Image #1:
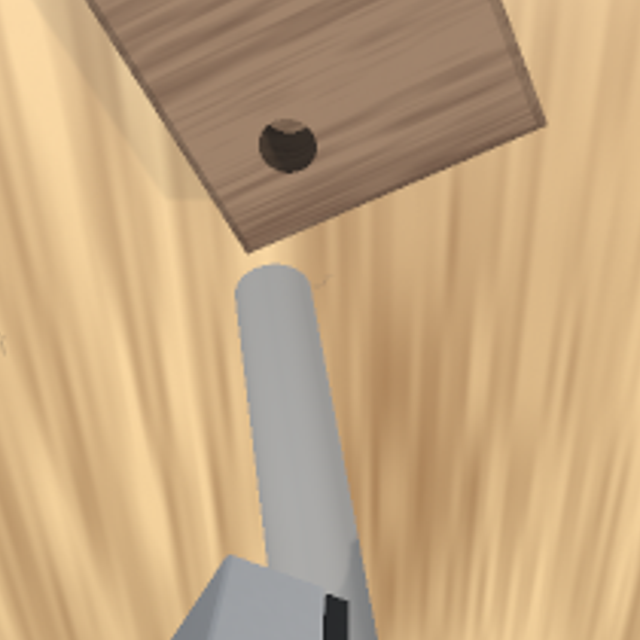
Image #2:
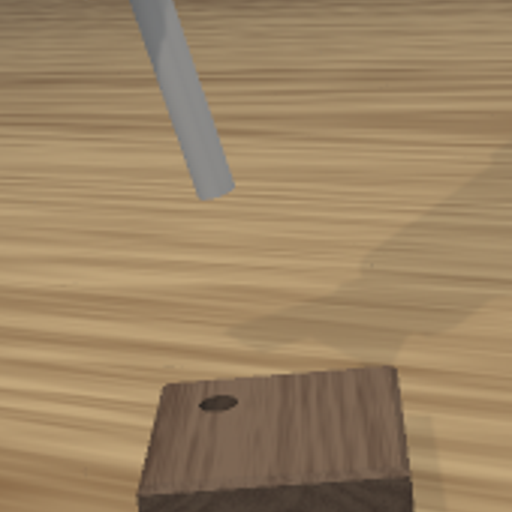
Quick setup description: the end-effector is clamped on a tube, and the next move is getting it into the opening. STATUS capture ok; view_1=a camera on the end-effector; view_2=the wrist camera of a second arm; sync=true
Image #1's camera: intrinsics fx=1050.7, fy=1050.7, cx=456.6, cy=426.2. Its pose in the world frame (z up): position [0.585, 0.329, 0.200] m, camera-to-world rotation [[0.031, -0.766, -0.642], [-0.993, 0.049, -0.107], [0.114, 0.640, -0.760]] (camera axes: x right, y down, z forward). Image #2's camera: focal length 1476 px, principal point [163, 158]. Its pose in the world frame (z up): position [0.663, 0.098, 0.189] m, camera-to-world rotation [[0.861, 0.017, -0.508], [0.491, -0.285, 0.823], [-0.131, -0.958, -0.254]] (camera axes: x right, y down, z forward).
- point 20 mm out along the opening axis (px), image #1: [286, 218]
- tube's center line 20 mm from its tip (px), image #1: [296, 445]
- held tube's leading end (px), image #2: [216, 191]
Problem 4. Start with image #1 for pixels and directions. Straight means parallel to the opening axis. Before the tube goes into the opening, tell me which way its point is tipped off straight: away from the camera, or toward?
Toward
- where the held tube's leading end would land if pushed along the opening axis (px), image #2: [244, 404]
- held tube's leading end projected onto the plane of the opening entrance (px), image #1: [279, 108]
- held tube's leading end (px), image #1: [273, 293]
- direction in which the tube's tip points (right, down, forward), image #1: [-0.21, -0.75, 0.63]
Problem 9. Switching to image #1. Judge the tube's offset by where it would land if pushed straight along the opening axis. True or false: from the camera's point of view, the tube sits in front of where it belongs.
True
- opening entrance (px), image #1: [287, 146]
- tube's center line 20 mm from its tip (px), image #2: [183, 96]
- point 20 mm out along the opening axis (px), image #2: [206, 311]
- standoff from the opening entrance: 45 mm
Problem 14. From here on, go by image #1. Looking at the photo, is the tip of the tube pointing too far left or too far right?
It's pointing too far left.
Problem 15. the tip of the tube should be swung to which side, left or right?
right
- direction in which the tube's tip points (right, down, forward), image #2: [0.32, 0.91, 0.26]
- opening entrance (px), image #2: [218, 403]
